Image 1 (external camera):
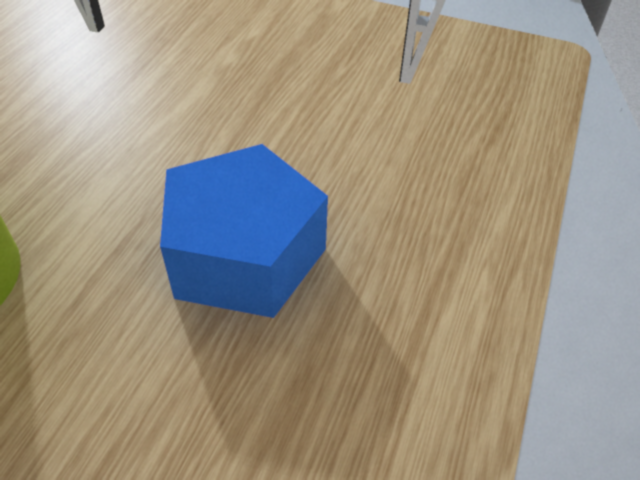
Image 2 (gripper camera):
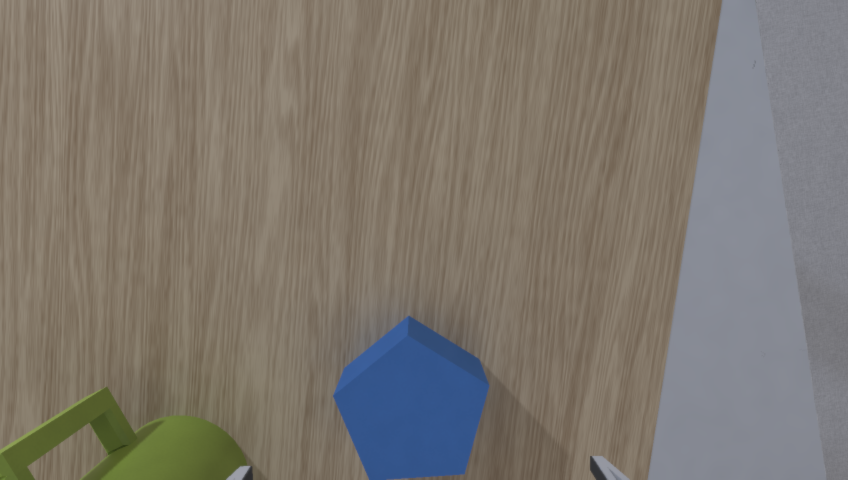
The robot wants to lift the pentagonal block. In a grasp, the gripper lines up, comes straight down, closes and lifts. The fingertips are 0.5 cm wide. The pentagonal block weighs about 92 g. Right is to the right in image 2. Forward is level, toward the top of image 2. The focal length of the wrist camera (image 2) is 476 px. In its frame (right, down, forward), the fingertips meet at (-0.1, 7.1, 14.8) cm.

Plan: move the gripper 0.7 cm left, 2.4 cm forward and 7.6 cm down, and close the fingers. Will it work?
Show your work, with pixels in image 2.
Open fingertips: (292, 327) and (518, 322)
Their height above the table: 1.7 cm
Way in: clear.
The fingers overlap it by 1.6 cm from their tips.
They only catch its edge, so the first finger pushes it aside.
Answer: No.

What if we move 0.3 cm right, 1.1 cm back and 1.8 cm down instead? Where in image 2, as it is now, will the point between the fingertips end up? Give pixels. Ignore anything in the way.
(430, 467)

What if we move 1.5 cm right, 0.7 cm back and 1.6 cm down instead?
(464, 460)
